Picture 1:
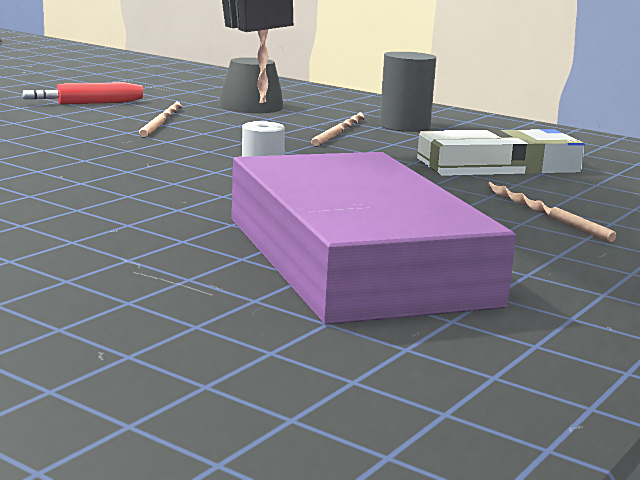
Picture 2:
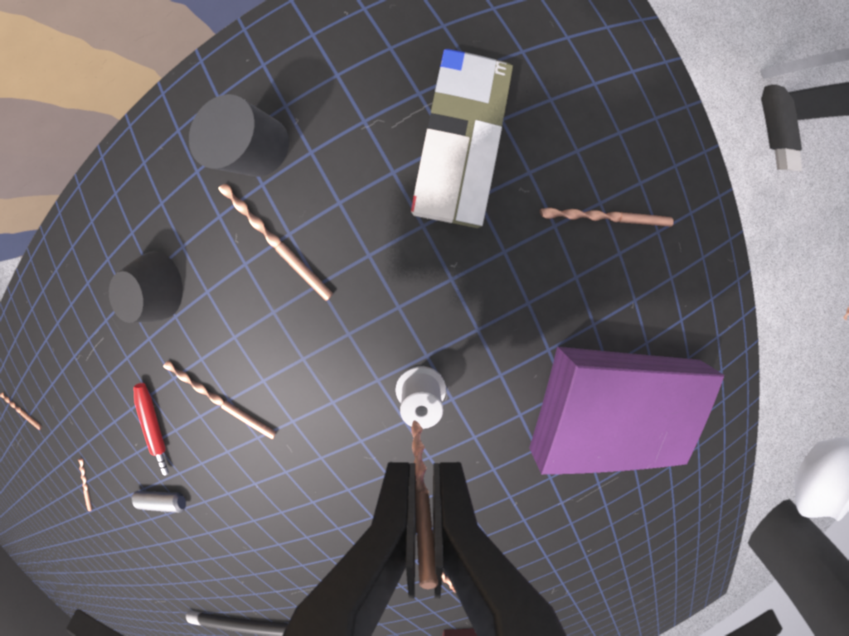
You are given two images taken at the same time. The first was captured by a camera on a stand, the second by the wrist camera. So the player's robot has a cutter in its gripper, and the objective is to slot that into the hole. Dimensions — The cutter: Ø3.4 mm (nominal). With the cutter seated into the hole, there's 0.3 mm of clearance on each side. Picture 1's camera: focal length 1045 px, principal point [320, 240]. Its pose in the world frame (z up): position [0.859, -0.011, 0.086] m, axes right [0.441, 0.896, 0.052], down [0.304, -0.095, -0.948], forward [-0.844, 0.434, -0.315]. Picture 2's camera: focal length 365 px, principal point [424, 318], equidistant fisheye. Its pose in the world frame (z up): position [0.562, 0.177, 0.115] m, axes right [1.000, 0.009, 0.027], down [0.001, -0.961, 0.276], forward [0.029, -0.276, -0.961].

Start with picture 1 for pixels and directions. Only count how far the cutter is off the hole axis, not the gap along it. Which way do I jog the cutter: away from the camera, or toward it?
toward

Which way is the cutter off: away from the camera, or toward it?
away

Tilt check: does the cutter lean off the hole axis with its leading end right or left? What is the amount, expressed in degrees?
2° right

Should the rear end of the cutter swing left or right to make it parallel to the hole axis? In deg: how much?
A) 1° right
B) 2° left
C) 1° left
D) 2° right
D

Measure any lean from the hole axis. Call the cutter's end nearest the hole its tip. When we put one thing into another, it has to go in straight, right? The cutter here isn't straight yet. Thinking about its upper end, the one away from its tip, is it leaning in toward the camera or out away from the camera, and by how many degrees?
In toward the camera, 3 degrees.

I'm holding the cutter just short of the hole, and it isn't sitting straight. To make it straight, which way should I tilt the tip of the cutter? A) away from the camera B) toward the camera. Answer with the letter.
B

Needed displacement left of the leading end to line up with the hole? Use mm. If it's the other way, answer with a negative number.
-0.6

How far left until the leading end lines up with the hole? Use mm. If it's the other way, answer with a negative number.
-0.6
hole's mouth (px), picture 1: [264, 125]
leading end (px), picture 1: [262, 101]
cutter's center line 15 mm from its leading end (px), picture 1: [262, 53]
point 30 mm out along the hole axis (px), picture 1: [267, 28]
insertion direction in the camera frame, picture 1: [-0.05, 0.95, 0.31]
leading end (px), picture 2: [416, 423]
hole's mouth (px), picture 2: [421, 411]
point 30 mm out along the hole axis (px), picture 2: [424, 473]
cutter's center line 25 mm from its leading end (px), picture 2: [420, 483]
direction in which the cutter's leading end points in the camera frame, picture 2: [-0.06, -0.32, 0.94]
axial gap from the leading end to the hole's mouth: 7.2 mm
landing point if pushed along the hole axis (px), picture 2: [416, 411]
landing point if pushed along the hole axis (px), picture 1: [262, 124]
